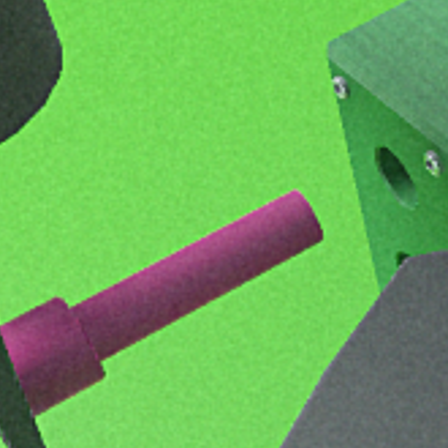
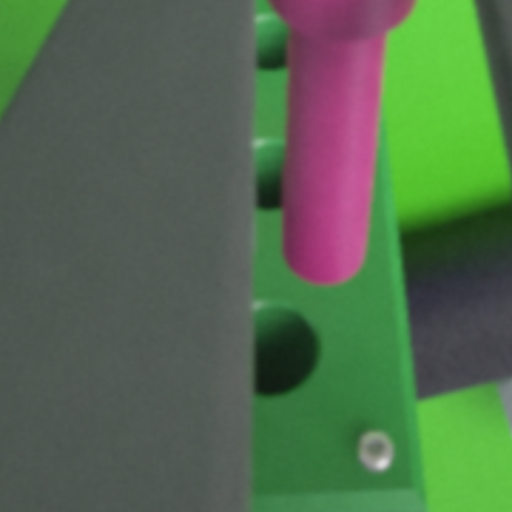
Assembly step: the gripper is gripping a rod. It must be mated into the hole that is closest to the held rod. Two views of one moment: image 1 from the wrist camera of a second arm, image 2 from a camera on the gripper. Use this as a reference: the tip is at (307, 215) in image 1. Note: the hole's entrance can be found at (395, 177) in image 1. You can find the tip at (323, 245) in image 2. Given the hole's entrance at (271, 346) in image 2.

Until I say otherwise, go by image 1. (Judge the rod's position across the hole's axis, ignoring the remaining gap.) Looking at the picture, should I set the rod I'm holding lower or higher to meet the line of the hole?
lower
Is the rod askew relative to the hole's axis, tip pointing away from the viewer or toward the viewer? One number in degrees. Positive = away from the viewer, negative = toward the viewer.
-2
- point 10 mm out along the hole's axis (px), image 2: (268, 300)
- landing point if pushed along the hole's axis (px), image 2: (324, 314)
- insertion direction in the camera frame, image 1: [0.77, -0.50, 0.40]
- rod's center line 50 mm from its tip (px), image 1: (37, 360)
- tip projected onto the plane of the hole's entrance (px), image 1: (376, 175)
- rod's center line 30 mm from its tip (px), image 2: (335, 72)
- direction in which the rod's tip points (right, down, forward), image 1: [0.80, -0.47, 0.37]
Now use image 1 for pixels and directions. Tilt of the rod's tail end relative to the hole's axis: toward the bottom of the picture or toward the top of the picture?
up
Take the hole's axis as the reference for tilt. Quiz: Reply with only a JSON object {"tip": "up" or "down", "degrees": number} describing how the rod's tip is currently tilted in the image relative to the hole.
{"tip": "down", "degrees": 2}
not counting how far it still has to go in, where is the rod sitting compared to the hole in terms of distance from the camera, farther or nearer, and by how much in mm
farther, 7.7 mm
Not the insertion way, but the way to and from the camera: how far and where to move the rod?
7.7 mm closer to the camera
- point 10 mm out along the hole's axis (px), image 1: (347, 205)
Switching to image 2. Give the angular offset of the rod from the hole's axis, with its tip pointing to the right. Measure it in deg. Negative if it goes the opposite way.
-3
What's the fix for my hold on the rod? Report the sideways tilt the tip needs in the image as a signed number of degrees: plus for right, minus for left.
3°
